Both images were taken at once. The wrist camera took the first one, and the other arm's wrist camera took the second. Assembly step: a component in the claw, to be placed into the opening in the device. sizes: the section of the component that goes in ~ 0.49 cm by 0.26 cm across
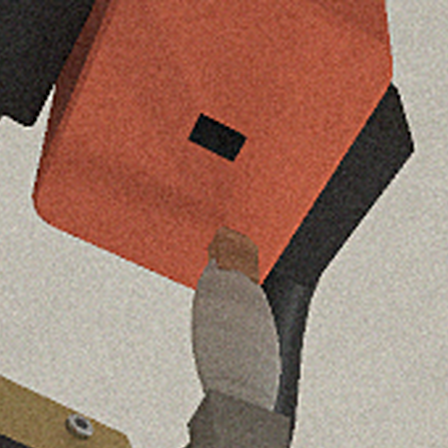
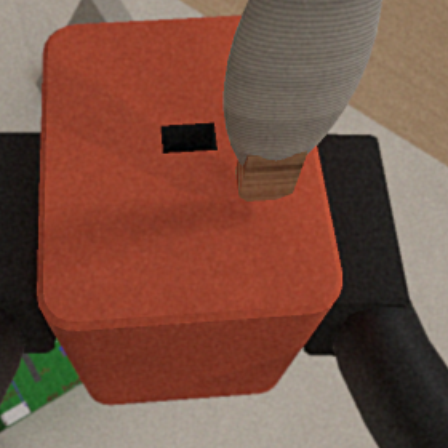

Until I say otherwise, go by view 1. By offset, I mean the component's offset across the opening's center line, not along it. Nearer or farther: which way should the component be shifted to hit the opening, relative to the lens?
Nearer
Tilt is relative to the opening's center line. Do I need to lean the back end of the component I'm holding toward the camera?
No.
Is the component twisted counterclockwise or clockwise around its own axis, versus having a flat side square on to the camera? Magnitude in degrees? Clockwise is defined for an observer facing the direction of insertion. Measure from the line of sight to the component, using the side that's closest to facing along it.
Clockwise, 28.5°
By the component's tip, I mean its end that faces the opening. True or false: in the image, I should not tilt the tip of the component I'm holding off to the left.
True
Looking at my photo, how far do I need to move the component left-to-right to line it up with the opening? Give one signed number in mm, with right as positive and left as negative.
-2.0 mm
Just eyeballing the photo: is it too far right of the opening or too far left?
It's too far right.
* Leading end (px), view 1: (232, 235)
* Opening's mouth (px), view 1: (217, 138)
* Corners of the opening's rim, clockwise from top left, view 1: (200, 112), (248, 136), (233, 162), (186, 139)
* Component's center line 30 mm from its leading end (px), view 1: (238, 416)
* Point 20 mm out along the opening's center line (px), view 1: (211, 253)
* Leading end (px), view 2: (260, 193)
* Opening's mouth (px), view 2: (188, 137)
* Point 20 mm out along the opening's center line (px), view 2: (194, 7)
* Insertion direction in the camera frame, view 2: [0.00, 0.49, 0.87]
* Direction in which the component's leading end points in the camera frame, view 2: [-0.03, 0.53, 0.85]
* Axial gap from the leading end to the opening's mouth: 2.6 mm
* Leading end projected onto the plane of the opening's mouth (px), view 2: (257, 205)
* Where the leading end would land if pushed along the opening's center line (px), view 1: (232, 221)
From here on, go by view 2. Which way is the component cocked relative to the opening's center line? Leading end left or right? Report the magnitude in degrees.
Left, 0.9°
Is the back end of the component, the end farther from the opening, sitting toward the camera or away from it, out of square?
Away from it
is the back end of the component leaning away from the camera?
yes
